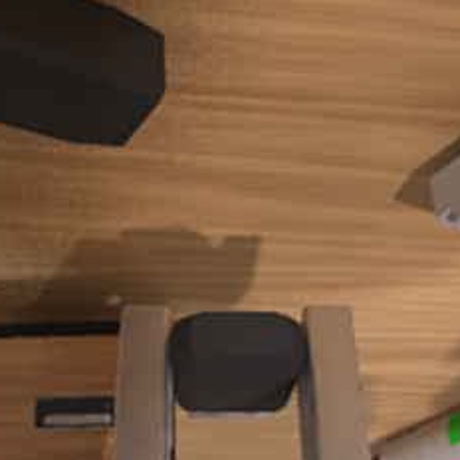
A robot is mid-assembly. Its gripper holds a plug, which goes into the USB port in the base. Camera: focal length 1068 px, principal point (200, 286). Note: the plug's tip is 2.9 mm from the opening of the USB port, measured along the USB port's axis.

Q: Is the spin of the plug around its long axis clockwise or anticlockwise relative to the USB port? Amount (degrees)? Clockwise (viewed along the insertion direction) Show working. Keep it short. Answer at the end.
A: Across its leading end, its midline runs from (188, 403) to (272, 403)
Matched to the USB port, that would run from (188, 404) to (272, 401)
So it's rolled about 2° clockwise
=> clockwise, 2°
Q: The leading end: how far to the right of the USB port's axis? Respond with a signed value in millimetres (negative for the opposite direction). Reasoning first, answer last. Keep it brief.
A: Leading end at (230, 403), USB port at (77, 411)
Gap along the axis ≈ 2.9 mm
Pushed straight in, it lands at (229, 410)
Its miss has a component of 152.0 px to the right
Scale that way ≈ 6.88 px/mm
Offset = 152.0 / 6.88 = 22.1 mm
=> 22.1
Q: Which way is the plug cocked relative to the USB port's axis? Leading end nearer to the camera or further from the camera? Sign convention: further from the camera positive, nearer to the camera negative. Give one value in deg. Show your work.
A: Leading end at (230, 403)
30 mm back along its center line: (236, 357)
If it were straight, that would be at (236, 311)
The difference has a component of 43.5 px nearer to the camera
At about 7.8 px/mm, that's 43.5 / 7.8 = 5.6 mm
Its rear end leans asin(5.6 / 30) = 11° that way, so its leading end points further from the camera
=> 11
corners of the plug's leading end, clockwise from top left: (188, 387), (272, 387), (272, 418), (188, 418)
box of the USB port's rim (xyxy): [34, 395, 119, 428]
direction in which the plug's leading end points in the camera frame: [0.00, 0.28, 0.96]
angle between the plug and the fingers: 63°
